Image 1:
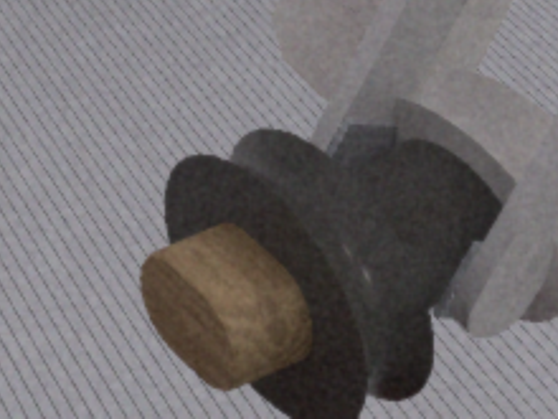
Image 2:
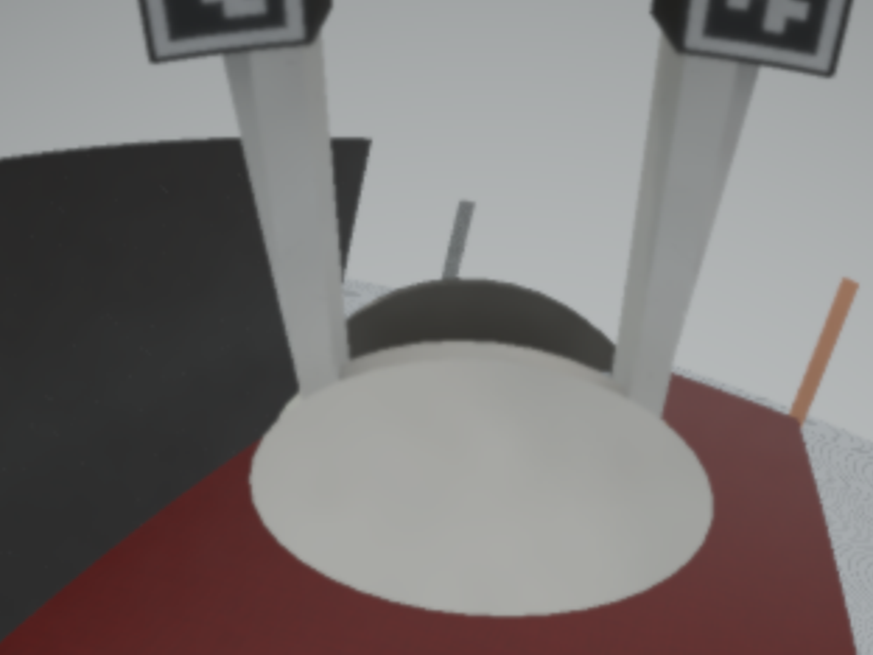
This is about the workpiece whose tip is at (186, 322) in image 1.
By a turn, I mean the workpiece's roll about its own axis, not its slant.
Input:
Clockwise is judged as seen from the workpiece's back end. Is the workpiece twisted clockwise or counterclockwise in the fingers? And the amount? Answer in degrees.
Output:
Clockwise, 6 degrees

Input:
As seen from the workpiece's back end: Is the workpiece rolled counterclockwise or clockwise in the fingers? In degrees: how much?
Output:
Clockwise, 6 degrees

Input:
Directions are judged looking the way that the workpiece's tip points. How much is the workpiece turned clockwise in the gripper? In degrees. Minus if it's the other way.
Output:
6

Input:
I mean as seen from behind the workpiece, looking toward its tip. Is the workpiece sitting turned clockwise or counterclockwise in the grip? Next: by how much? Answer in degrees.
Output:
Clockwise, 6 degrees
